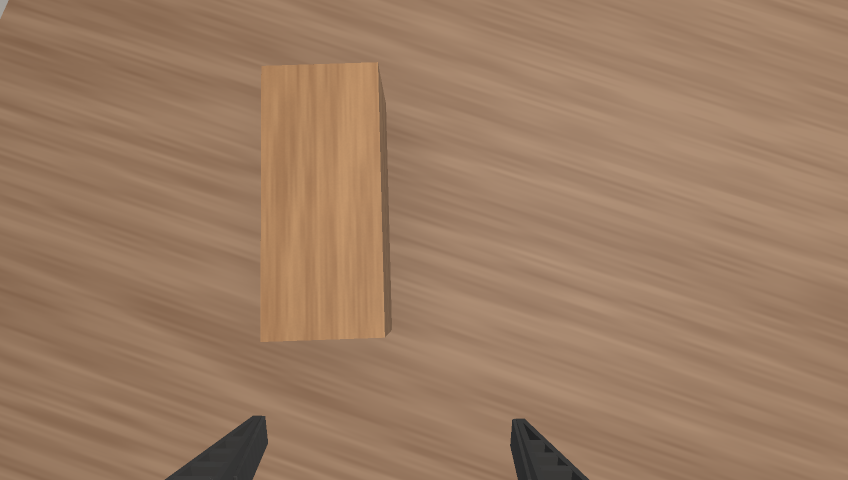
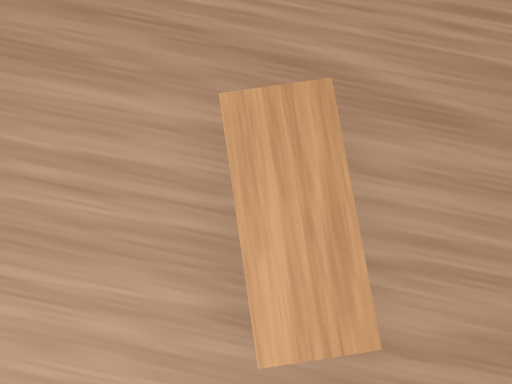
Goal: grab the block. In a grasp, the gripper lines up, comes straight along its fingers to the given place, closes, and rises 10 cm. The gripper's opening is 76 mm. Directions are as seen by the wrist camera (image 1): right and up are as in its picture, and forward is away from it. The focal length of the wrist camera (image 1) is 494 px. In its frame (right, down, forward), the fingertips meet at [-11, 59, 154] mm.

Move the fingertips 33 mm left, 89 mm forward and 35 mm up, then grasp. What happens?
It's held firmly, and lifts cleanly.
